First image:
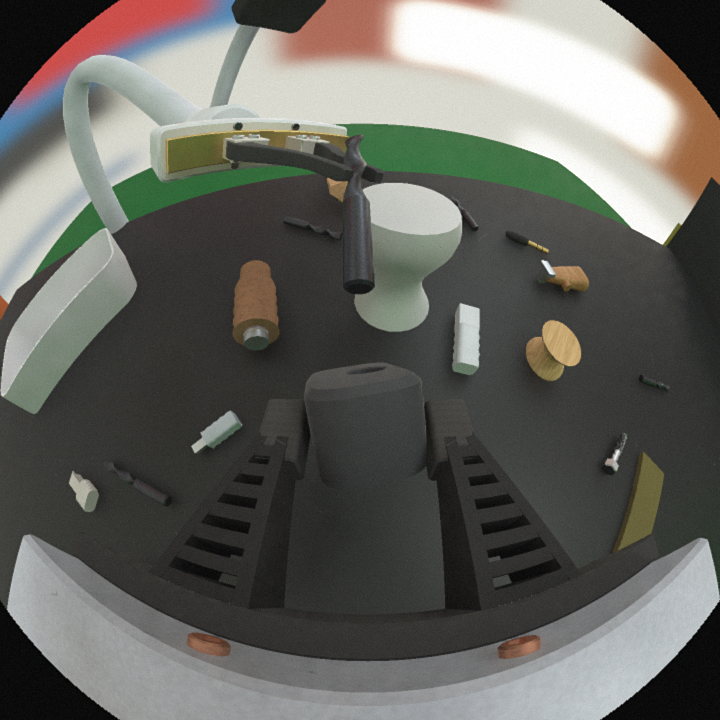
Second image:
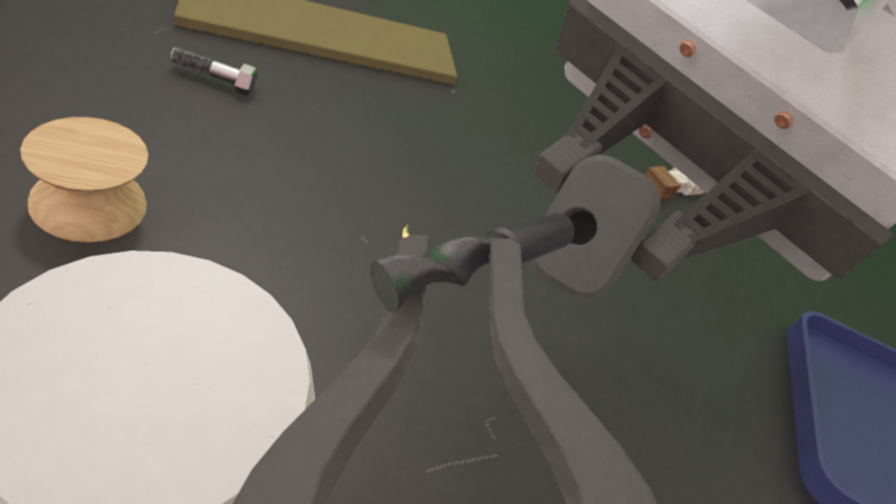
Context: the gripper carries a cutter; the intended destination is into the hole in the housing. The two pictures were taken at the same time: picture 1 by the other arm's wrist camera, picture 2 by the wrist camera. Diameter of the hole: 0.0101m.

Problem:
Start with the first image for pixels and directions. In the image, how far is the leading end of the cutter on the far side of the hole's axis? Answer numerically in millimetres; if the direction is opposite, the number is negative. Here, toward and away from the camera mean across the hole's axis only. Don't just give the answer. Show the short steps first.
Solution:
Leading end at (359, 289), hole at (366, 370)
Gap along the axis ≈ 21.3 mm
Pushed straight in, it lands at (370, 368)
Its miss has a component of 1.4 px to the far side
Scale that way ≈ 0.5 px/mm
Offset = 1.4 / 0.5 = 2.8 mm
So: 2.8
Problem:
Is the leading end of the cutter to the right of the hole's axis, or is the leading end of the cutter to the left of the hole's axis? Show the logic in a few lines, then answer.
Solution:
Leading end at (359, 289), hole at (366, 370)
Gap along the axis ≈ 21.3 mm
Pushed straight in, it lands at (370, 368)
Its miss has a component of 4.3 px right
Scale that way ≈ 3.81 px/mm
Offset = 4.3 / 3.81 = 1.1 mm
So: right
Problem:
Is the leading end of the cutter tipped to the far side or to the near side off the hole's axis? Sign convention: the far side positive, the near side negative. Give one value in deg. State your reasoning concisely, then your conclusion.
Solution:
Leading end at (359, 289)
50 mm back along its center line: (355, 168)
If it were straight, that would be at (337, 143)
The difference has a component of 23.0 px to the far side
At about 1.67 px/mm, that's 23.0 / 1.67 = 13.8 mm
Its rear end leans asin(13.8 / 50) = 16° that way, so its leading end points to the near side
So: -16
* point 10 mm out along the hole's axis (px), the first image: (360, 331)
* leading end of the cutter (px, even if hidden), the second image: (558, 230)
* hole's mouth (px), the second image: (577, 226)
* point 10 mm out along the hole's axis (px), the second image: (574, 225)
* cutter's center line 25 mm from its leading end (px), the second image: (513, 244)
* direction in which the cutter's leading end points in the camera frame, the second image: [0.51, -0.15, 0.85]
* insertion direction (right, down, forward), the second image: [0.27, -0.01, 0.96]
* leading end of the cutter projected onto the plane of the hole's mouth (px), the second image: (567, 231)
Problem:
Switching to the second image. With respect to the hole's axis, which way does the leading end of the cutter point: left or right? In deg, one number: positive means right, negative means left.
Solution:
15
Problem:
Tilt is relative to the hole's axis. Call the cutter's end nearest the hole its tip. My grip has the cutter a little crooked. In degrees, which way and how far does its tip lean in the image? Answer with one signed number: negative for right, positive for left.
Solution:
-15°
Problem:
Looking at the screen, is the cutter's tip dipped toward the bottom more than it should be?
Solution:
No
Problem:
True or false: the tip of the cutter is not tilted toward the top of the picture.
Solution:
False
